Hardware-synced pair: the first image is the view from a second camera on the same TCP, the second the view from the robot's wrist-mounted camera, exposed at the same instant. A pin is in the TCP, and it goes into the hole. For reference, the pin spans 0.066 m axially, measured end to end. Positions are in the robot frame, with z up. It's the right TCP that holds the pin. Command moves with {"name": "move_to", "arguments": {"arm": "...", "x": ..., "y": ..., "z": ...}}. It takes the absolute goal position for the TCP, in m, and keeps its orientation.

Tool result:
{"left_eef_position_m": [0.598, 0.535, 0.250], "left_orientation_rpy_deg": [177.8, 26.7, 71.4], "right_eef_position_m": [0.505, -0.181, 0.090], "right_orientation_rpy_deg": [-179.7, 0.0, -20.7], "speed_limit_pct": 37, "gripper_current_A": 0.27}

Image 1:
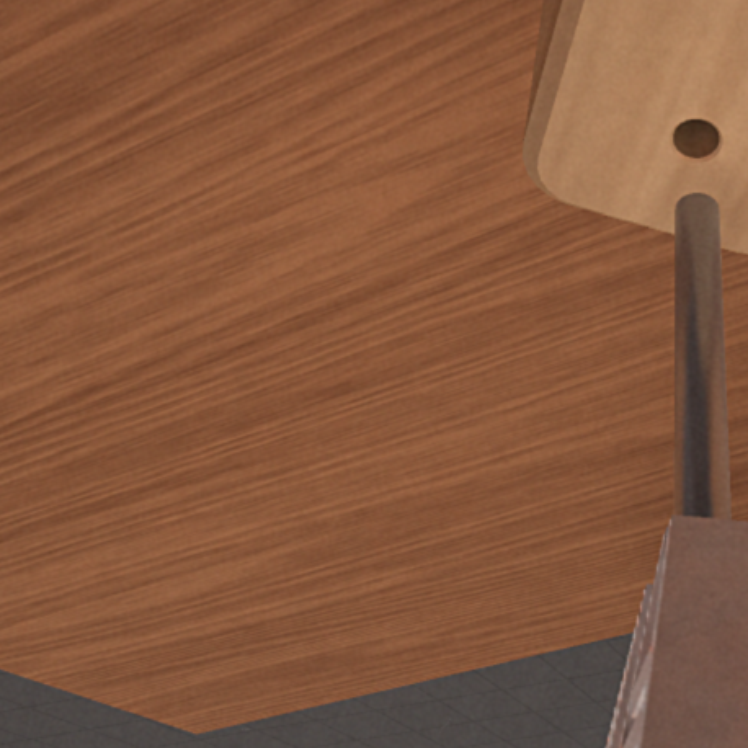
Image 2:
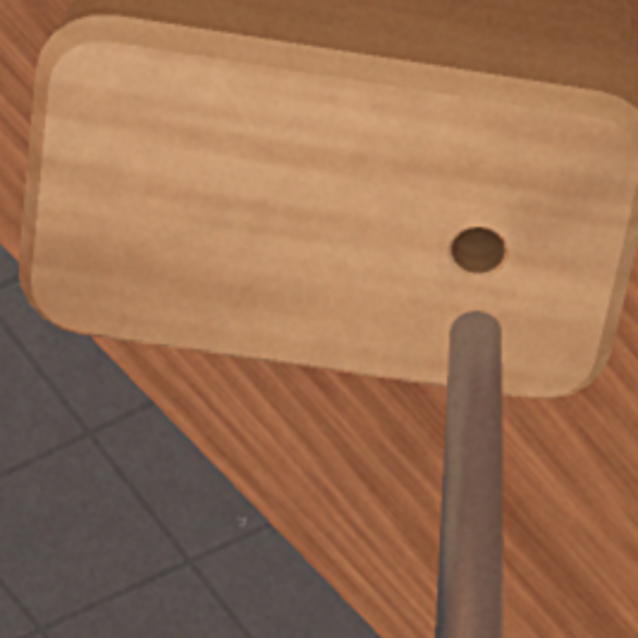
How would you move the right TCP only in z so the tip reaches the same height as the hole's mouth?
{"name": "move_to", "arguments": {"arm": "right", "x": 0.505, "y": -0.181, "z": 0.079}}
